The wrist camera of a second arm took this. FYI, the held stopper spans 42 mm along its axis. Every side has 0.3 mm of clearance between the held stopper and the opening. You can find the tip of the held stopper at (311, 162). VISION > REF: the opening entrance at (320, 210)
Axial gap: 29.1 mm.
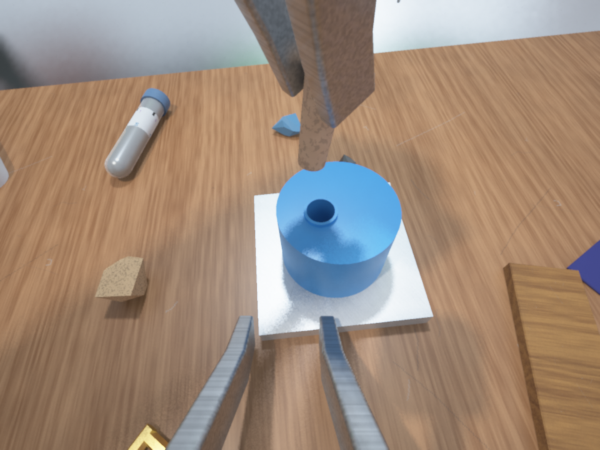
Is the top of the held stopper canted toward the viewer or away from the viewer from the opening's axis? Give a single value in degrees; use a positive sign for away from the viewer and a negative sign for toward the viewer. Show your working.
Lower end at (311, 162)
20 mm back along its center line: (317, 123)
If it were straight, that would be at (311, 126)
The difference has a component of 3.8 px away from the viewer
At about 1.73 px/mm, that's 3.8 / 1.73 = 2.2 mm
Its top leans asin(2.2 / 20) = 6° that way, so its lower end points toward the viewer
So: 6

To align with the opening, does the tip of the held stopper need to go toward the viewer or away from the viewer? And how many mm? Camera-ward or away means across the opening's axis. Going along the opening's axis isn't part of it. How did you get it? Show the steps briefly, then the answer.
Lower end at (311, 162), opening at (320, 210)
Gap along the axis ≈ 29.1 mm
Pushed straight in, it lands at (311, 201)
Its miss has a component of 9.1 px away from the viewer
Scale that way ≈ 1.58 px/mm
Offset = 9.1 / 1.58 = 5.8 mm
So: 5.8 mm toward
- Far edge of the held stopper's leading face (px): (311, 153)
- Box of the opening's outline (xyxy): [306, 198, 335, 222]
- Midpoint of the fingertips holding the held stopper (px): (325, 88)
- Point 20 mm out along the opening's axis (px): (321, 185)
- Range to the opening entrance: 16.8 cm
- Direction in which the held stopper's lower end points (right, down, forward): [-0.09, 0.62, 0.78]
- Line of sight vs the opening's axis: 35°
